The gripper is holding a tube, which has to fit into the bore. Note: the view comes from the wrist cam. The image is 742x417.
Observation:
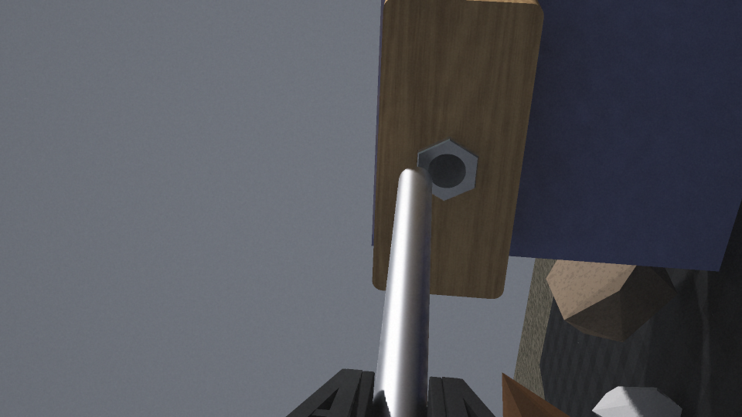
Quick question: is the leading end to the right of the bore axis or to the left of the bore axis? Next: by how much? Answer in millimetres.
9.6 mm left
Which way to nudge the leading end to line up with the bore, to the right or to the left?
right
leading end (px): (415, 181)
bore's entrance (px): (446, 171)
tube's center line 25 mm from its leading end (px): (412, 222)
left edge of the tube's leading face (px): (398, 181)
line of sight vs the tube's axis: 26.5 deg
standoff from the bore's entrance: 6.6 mm
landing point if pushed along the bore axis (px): (416, 172)
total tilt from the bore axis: 0.0 deg
